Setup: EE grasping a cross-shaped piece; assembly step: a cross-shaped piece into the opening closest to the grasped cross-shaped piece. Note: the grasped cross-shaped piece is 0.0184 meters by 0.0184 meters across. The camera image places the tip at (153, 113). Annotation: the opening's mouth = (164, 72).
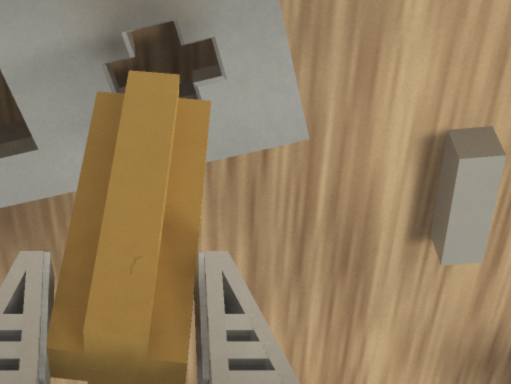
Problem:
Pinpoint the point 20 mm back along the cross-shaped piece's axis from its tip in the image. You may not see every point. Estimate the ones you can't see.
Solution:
(139, 209)

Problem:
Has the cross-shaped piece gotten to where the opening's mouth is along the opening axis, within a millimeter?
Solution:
no

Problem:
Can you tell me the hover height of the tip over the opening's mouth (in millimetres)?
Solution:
11.1 mm

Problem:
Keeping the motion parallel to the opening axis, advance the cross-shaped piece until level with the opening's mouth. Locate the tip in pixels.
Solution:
(151, 72)

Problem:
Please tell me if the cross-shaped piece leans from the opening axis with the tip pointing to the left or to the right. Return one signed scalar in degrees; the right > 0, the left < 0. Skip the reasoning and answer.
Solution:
8.0

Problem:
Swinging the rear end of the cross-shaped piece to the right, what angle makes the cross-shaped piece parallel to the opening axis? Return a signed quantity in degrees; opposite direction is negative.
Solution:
8.0

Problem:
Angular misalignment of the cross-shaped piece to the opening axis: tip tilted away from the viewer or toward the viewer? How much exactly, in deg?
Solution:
toward, 7.3°

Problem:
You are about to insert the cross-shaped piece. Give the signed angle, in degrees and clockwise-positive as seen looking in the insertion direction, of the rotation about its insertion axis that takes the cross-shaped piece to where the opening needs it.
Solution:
-16.5°

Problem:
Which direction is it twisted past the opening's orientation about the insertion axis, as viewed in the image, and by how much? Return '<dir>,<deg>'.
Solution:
clockwise,16.5

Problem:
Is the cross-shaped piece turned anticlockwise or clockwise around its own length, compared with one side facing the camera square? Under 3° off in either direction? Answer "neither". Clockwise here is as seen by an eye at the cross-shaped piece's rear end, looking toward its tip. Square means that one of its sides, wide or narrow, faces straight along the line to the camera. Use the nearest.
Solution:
anticlockwise

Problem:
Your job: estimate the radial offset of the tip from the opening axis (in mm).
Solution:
2.2 mm
